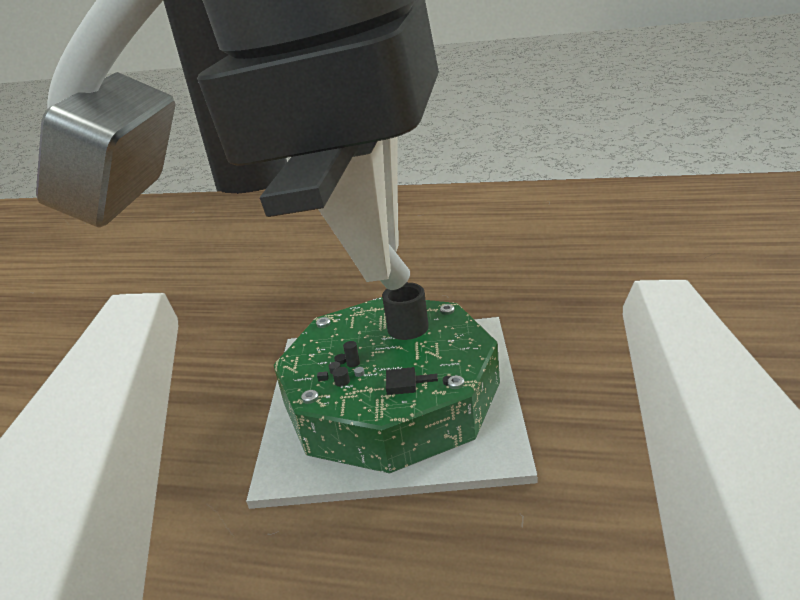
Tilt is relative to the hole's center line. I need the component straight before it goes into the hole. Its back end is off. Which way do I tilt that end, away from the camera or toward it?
Away from the camera.

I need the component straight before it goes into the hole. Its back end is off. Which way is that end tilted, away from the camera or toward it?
Toward the camera.

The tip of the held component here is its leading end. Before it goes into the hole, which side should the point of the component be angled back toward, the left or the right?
It should be angled back toward the left.

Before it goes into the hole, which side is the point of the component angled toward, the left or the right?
It's angled toward the right.

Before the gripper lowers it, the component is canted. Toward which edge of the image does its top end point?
Left

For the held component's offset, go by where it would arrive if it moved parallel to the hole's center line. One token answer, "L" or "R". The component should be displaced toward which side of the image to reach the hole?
R

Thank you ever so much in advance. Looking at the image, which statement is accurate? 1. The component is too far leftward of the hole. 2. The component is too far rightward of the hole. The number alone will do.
1
